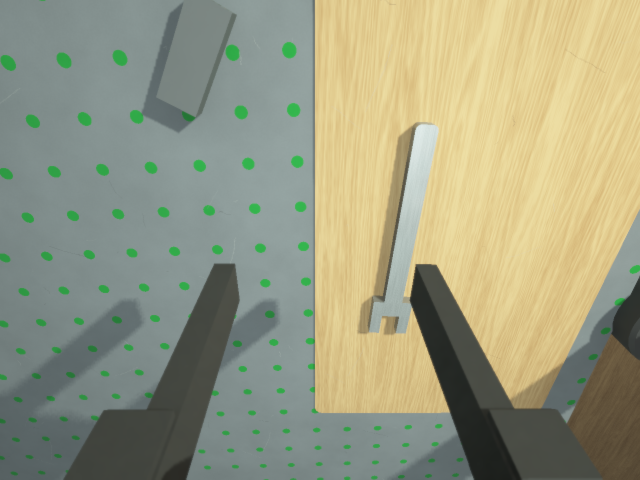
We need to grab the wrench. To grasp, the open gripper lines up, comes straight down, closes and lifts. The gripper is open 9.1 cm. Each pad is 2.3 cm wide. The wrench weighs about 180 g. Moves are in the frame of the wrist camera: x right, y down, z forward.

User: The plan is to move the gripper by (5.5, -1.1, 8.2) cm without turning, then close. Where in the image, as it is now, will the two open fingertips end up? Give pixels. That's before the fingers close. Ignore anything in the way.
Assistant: (336, 253) and (456, 254)

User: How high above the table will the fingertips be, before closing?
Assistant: 0.4 cm

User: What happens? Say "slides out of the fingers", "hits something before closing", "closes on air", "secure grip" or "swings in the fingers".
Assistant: secure grip

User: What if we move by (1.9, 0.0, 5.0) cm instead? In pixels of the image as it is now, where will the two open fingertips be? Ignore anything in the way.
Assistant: (284, 272) and (421, 272)

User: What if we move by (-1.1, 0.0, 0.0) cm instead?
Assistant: (216, 281) and (390, 281)

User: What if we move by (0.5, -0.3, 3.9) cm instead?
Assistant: (259, 268) and (403, 269)

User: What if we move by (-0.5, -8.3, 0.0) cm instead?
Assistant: (228, 121) and (403, 122)
